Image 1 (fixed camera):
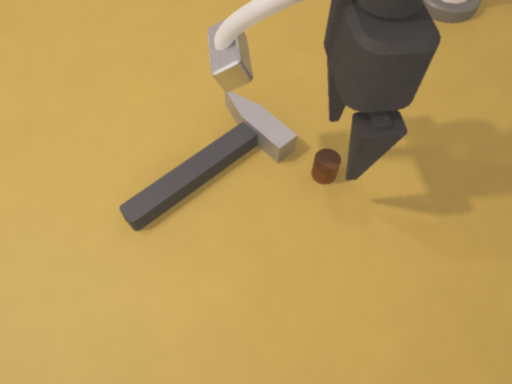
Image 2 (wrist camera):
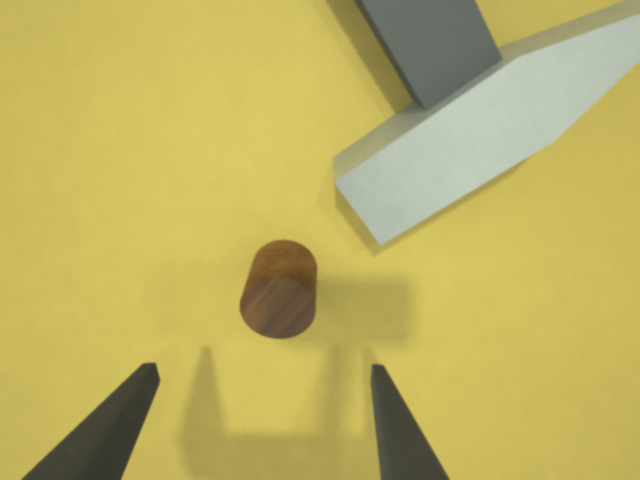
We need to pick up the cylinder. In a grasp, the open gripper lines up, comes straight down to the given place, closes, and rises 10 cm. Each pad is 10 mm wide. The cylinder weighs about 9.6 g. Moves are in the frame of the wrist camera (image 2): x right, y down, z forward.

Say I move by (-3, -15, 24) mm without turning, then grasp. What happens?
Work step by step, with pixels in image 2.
Open fingertips: (174, 311) and (353, 312)
Their height above the table: 19 mm
Way in: clear.
The fingers overlap it by 9 mm from their tips.
Width at the pads: 25 mm
Once gripped, the pads press on it about 15° from head-on.
Weight: about 9.6 g
Center of mass: (281, 287), 8 mm horizontally from the middle of where it's gripped
The pads can hold that.
Answer: It's held firmly, and lifts cleanly.
